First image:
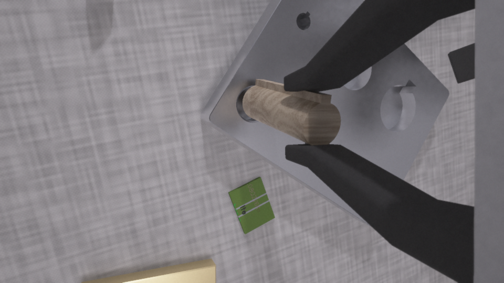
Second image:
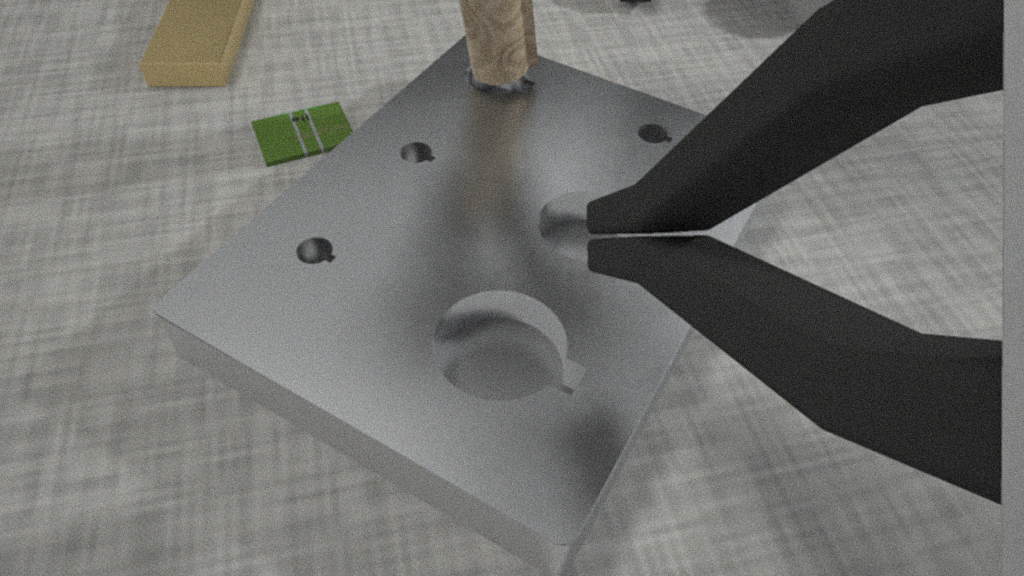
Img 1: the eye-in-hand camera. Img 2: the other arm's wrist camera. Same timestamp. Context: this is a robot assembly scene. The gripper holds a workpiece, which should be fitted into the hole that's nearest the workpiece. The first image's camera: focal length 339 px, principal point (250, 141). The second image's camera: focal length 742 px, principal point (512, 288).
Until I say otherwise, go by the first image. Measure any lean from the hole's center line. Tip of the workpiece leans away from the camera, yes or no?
No
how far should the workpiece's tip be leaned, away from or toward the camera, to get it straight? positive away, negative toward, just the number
+4.2°
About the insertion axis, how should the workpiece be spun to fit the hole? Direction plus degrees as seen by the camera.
CW 32.8°
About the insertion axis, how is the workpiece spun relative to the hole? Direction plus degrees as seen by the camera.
CCW 32.8°
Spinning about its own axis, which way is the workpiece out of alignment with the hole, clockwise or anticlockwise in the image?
It's out anticlockwise.
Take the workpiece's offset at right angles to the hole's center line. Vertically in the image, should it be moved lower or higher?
Lower
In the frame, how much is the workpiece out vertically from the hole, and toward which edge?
1.4 mm, toward the top edge
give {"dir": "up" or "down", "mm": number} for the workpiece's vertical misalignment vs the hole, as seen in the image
{"dir": "up", "mm": 1.4}
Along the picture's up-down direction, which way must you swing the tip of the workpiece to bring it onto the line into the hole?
Downward
